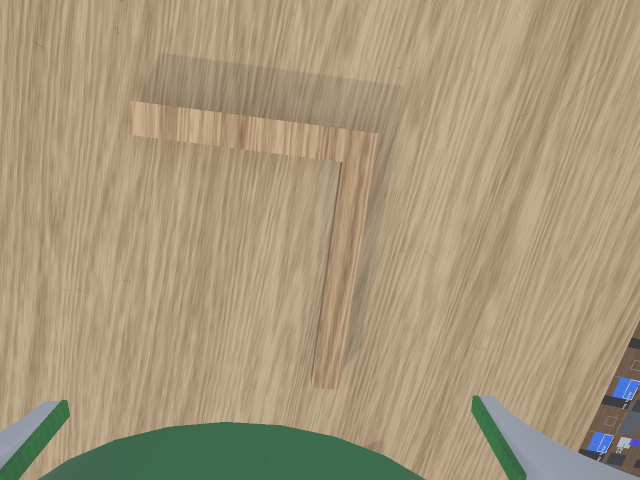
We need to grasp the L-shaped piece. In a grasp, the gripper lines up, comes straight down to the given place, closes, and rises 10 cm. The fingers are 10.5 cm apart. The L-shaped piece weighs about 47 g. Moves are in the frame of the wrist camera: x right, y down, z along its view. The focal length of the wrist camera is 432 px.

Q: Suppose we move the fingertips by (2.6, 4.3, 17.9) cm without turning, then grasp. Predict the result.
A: It's held firmly, and lifts cleanly.
